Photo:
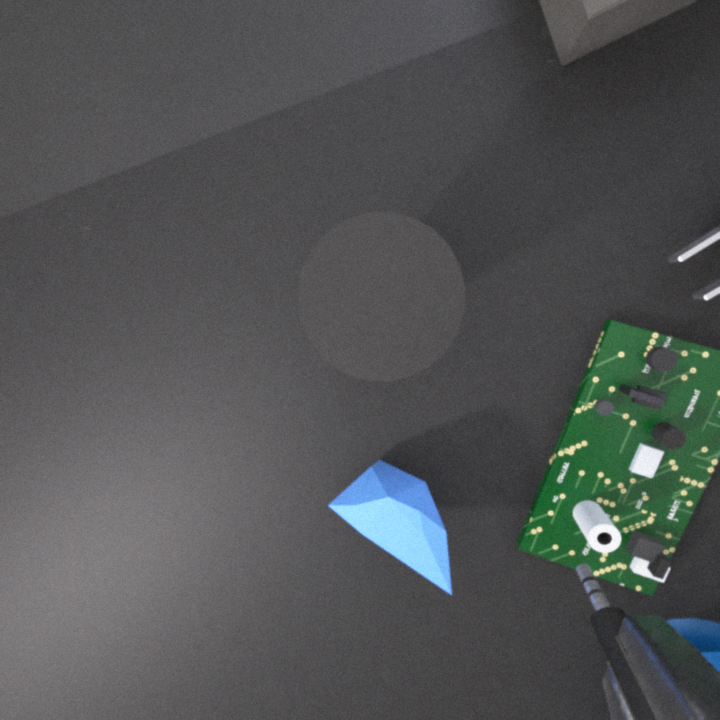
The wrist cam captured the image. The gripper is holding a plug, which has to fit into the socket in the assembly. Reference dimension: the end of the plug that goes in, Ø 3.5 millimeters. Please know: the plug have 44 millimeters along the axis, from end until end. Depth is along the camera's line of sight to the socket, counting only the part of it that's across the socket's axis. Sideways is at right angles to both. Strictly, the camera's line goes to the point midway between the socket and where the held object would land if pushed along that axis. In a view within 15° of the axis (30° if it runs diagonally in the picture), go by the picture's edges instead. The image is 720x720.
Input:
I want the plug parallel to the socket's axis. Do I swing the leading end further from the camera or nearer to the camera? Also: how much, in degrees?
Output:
further, 19.6°

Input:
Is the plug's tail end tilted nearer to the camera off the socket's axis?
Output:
no

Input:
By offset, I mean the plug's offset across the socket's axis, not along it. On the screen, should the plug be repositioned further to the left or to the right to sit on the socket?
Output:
It should be repositioned further to the right.
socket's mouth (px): (604, 538)
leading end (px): (581, 566)
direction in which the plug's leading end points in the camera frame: [0.02, -0.45, 0.89]
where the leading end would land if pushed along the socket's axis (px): (565, 535)
